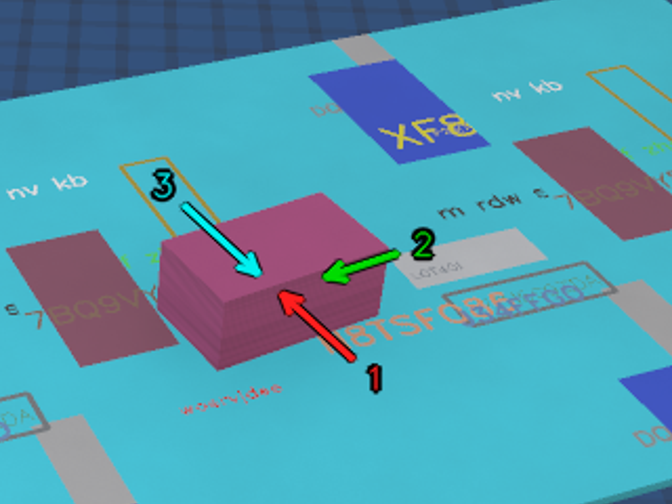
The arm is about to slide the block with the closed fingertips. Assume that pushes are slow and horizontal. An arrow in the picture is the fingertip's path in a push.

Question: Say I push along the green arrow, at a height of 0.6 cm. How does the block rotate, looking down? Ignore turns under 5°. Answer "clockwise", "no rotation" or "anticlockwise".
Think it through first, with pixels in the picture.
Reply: The push goes from (396, 253) to (327, 276).
In the picture, it goes mostly left.
The center of mass is at (271, 278). Projected to the push's height, it's at (268, 297).
The push's line passes through the center of mass.
Pushing left, through the center of mass, slides it with almost no turn.
Answer: no rotation
